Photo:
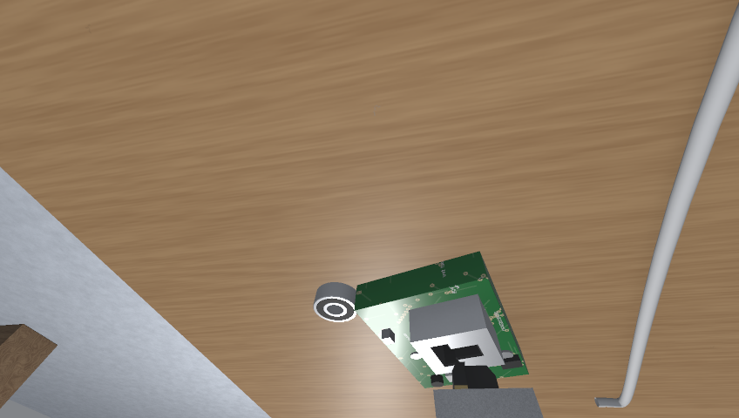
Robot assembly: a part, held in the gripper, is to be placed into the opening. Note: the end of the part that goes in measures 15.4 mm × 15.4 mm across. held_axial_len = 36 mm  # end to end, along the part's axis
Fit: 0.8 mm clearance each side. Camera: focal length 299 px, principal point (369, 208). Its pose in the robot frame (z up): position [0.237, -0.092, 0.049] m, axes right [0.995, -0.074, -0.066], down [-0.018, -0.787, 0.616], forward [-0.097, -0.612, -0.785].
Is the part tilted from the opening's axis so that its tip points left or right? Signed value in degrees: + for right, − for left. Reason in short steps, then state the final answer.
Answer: Tip at (471, 368)
10 mm back along its center line: (477, 397)
If it were straight, that would be at (476, 397)
The difference has a component of 0.5 px right
At about 2.9 px/mm, that's 0.5 / 2.9 = 0.2 mm
Its tail end leans asin(0.2 / 10) = 1° that way, so its tip points left
So: -1
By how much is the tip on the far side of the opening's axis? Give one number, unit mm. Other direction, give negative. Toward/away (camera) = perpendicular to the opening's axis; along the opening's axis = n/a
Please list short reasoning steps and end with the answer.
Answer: Tip at (471, 368), opening at (458, 353)
Gap along the axis ≈ 8.6 mm
Pushed straight in, it lands at (466, 346)
Its miss has a component of 6.5 px toward the camera
Scale that way ≈ 1.21 px/mm
Offset = 6.5 / 1.21 = 5.4 mm
So: -5.4
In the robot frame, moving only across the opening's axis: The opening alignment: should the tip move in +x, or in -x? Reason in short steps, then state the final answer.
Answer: Move right ≈ -3.7 mm, along [0.98, 0.20, 0.00]
Move away from the camera ≈ 5.4 mm, along [0.20, -0.98, 0.00]
x: -3.7 × 0.98 + 5.4 × 0.2 = -2.5 mm
So: -x
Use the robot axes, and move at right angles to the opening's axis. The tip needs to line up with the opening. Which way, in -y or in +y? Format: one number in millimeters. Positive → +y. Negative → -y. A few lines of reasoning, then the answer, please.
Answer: Move right ≈ -3.7 mm, along [0.98, 0.20, 0.00]
Move away from the camera ≈ 5.4 mm, along [0.20, -0.98, 0.00]
y: -3.7 × 0.2 + 5.4 × -0.98 = -6.0 mm
So: -6.0
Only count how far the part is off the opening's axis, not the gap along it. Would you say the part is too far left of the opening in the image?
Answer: No
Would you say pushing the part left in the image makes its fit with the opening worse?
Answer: No
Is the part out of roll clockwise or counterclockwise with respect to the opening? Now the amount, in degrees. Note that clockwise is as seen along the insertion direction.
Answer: 17 deg clockwise
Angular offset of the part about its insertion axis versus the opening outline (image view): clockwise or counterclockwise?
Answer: clockwise
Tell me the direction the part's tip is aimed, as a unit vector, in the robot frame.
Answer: [-0.01, -0.04, -1.00]
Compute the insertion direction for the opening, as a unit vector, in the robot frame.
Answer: [0.00, 0.00, -1.00]
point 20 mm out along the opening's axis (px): (467, 407)
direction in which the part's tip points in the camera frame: [0.06, -0.59, 0.81]
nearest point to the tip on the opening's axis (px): (462, 375)
